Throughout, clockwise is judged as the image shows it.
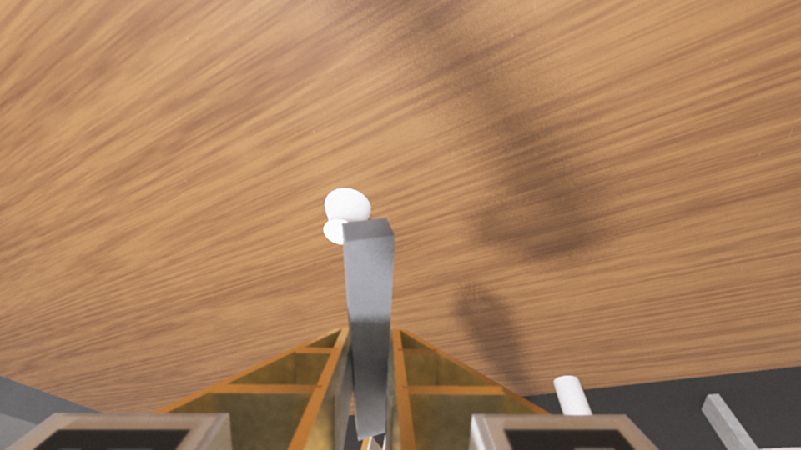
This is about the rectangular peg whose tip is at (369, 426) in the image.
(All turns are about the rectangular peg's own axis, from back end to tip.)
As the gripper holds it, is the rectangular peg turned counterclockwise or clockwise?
Counterclockwise
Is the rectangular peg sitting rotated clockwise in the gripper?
No
